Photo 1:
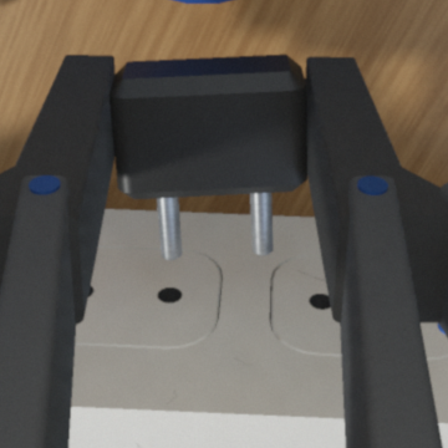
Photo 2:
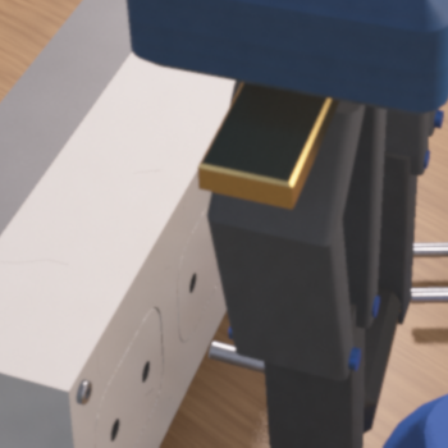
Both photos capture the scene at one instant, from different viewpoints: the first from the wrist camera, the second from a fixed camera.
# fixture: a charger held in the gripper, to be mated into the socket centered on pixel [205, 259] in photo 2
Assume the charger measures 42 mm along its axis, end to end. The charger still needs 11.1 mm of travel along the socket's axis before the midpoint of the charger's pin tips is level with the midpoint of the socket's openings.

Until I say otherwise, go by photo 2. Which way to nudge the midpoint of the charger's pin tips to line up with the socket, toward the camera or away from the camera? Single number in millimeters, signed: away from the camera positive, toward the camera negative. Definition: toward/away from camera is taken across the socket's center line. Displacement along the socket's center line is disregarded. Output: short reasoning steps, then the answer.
Photo 2: tip at (220, 320), socket at (205, 259)
Photo 1: tip at (217, 253), socket at (125, 293)
Let g be the gap along the axis, d the offset away from photo 2's camera, and s the offset downward in photo 2
s ≈ 13.9 mm
In photo 2 it looks 7.0 mm out along the axis: 0.96 g + 0.27 d = 7.0
In photo 1 it looks 19.3 mm across the axis (right is positive): -0.57 d + 0.82 s = 19.3
Solving: g = 11.2 mm, d = -13.9 mm
=> 13.9
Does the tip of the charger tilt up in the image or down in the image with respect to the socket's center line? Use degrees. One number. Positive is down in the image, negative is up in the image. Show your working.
Tip at (220, 320)
30 mm back along its center line: (339, 352)
If it were straight, that would be at (338, 349)
The difference has a component of 2.2 px down in the image
At about 4.23 px/mm, that's 2.2 / 4.23 = 0.5 mm
Its rear end leans asin(0.5 / 30) = 1° that way, so its tip points up in the image
=> -1
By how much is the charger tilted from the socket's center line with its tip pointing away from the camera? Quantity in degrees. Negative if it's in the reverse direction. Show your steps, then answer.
Tip at (220, 320)
30 mm back along its center line: (339, 352)
If it were straight, that would be at (338, 349)
The difference has a component of 2.4 px away from the camera
At about 0.73 px/mm, that's 2.4 / 0.73 = 3.3 mm
Its rear end leans asin(3.3 / 30) = 6° that way, so its tip points toward the camera
=> -6
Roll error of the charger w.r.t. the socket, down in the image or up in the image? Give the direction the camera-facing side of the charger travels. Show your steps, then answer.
Across its tip, its midline runs from (207, 355) to (233, 286)
Matched to the socket, that would run from (208, 353) to (233, 289)
So it's rolled about 4° down in the image
=> Down
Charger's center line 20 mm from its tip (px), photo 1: (212, 167)
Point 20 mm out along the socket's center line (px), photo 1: (122, 215)
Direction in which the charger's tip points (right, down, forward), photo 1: [0.04, 0.94, 0.34]
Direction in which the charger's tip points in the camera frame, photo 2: [-0.95, -0.20, 0.25]
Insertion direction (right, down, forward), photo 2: [-0.93, -0.15, 0.34]
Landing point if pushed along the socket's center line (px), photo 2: (179, 309)
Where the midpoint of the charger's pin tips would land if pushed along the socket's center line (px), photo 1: (217, 296)
